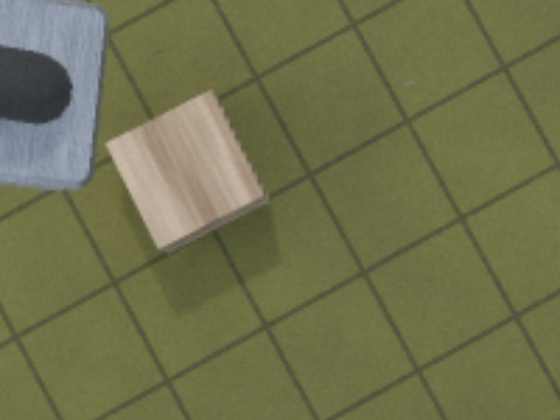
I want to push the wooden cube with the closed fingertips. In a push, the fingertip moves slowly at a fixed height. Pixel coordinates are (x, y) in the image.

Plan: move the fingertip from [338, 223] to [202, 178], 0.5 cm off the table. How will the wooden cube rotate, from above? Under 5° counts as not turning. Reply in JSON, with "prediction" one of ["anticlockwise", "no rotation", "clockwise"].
{"prediction": "no rotation"}
